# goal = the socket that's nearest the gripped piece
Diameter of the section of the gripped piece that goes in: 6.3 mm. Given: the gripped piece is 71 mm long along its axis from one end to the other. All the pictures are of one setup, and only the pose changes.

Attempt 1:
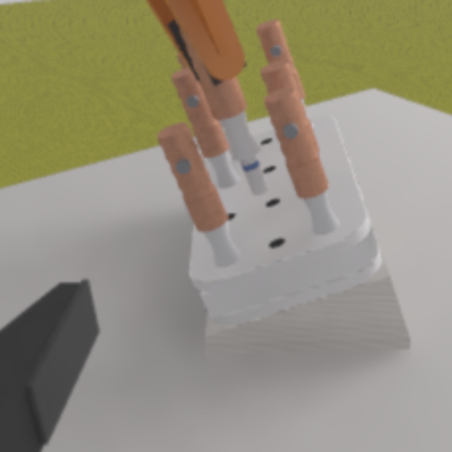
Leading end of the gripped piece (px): (260, 191)
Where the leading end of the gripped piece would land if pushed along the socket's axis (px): (280, 242)

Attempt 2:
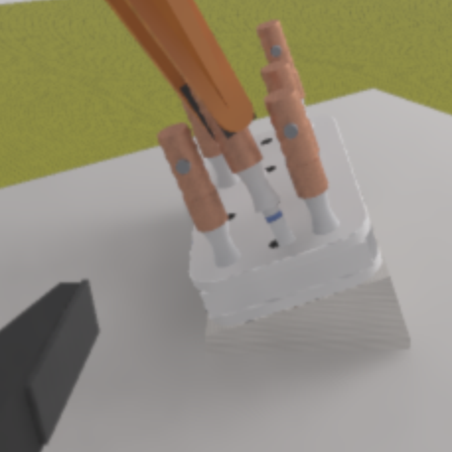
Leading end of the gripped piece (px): (287, 242)
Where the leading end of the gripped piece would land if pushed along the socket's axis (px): (289, 248)

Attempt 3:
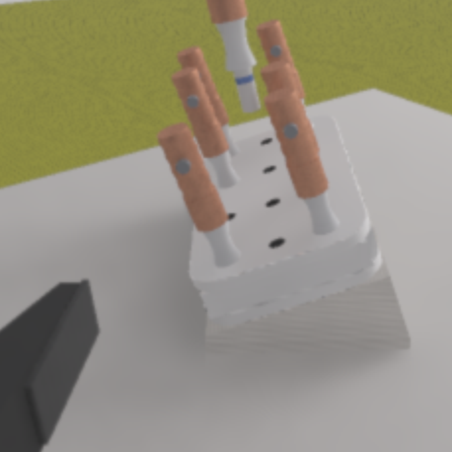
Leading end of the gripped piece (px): (251, 109)
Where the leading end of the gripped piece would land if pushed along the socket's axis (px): (296, 229)

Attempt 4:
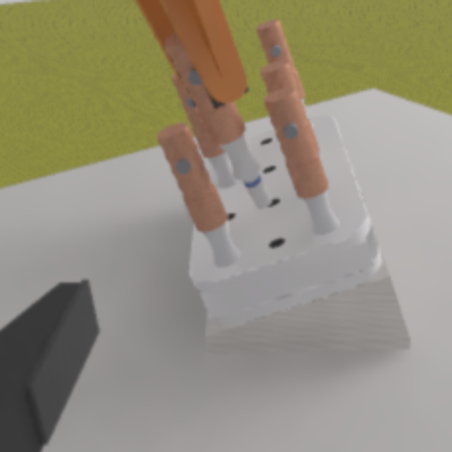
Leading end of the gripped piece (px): (263, 203)
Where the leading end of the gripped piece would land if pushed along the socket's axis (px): (278, 240)

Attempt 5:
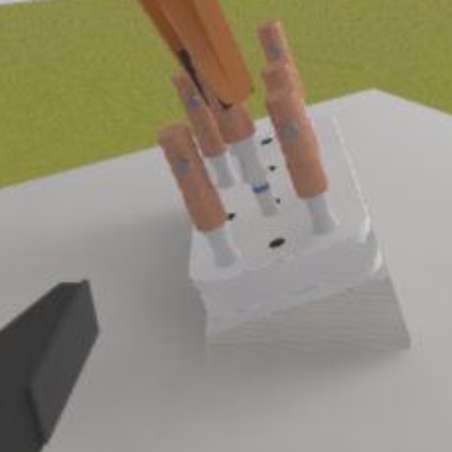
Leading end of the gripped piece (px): (271, 212)
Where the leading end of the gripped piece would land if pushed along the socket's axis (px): (281, 239)

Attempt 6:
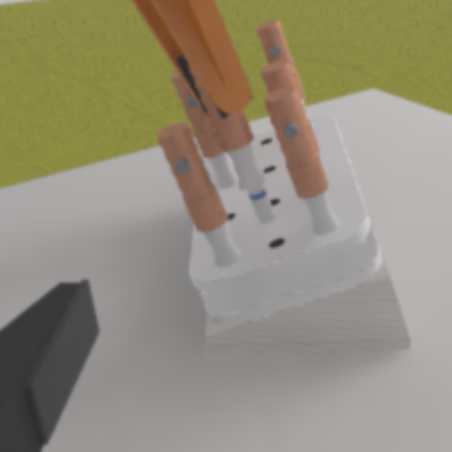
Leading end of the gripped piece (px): (267, 219)
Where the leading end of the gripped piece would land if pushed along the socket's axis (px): (276, 243)

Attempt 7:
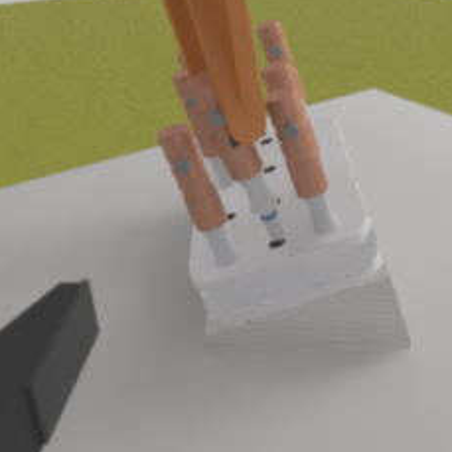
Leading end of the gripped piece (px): (278, 235)
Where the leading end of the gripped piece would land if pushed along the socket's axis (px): (280, 239)
